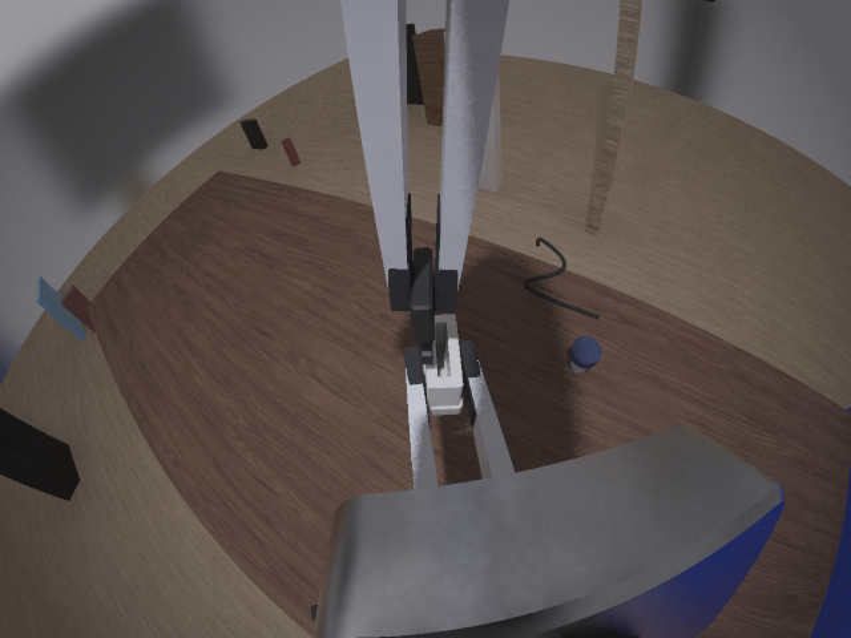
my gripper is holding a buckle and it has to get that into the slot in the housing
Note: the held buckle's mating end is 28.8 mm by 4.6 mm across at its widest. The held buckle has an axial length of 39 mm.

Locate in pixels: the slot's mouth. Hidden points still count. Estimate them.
(442, 348)
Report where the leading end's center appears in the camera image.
(428, 340)
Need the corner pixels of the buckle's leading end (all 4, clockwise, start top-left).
(423, 318), (433, 317), (433, 364), (422, 365)
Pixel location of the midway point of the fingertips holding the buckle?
(423, 296)
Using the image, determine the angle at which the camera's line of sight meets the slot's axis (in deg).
33.1 degrees
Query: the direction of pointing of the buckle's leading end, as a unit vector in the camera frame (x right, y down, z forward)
[0.07, 0.65, 0.76]
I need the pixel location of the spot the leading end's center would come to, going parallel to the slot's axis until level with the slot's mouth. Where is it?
(428, 349)
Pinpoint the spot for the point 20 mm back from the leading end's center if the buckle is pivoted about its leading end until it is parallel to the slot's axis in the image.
(428, 311)
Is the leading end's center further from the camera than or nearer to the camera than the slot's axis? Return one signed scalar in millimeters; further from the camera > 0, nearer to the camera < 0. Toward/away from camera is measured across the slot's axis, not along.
-0.9
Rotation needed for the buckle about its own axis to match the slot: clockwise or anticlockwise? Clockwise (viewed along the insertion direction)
anticlockwise
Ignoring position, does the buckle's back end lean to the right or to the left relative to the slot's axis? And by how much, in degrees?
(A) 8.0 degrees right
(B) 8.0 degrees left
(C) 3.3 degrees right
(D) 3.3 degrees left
D
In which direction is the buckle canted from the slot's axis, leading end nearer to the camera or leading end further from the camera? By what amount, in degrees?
nearer, 2.8 degrees
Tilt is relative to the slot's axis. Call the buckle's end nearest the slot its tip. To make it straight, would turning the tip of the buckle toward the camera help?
No
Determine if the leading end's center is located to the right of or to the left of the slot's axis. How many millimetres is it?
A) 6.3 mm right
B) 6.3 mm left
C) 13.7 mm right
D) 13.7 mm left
B
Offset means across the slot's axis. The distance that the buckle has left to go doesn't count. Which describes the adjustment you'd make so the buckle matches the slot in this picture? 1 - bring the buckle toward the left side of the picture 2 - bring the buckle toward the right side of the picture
2
